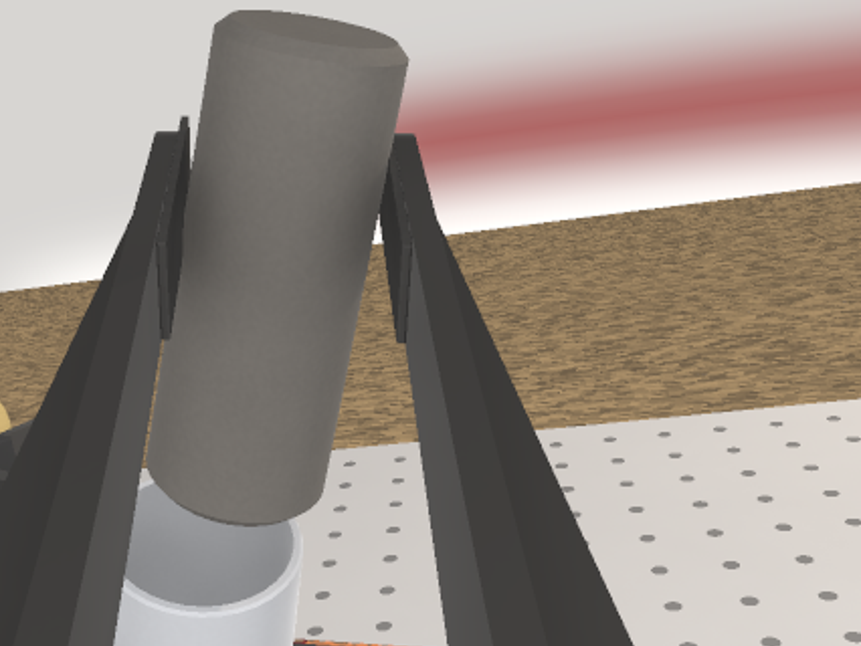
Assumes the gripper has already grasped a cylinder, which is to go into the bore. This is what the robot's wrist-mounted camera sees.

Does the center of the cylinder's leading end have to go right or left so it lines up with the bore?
Left
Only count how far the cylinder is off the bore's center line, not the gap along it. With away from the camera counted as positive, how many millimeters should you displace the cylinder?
-2.1 mm
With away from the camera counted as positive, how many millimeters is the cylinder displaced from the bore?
2.1 mm
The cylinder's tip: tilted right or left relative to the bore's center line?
Left
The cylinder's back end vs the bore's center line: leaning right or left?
Right
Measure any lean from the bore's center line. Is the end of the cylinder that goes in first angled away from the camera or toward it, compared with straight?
toward
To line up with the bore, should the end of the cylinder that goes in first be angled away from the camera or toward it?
away
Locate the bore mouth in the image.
x=201, y=535
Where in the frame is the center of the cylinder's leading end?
x=233, y=479
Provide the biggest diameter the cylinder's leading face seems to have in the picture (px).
154 px
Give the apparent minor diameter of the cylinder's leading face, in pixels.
85 px
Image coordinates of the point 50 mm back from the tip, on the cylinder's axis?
x=296, y=126
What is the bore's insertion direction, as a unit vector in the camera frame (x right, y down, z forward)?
[-0.07, 0.94, 0.34]
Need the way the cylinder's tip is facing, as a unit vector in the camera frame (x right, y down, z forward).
[-0.16, 0.96, 0.23]
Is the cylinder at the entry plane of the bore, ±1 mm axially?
No
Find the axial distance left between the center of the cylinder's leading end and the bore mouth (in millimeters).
7.9 mm
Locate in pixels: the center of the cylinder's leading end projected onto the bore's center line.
x=204, y=487
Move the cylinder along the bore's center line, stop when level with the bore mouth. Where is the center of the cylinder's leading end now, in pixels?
x=229, y=526
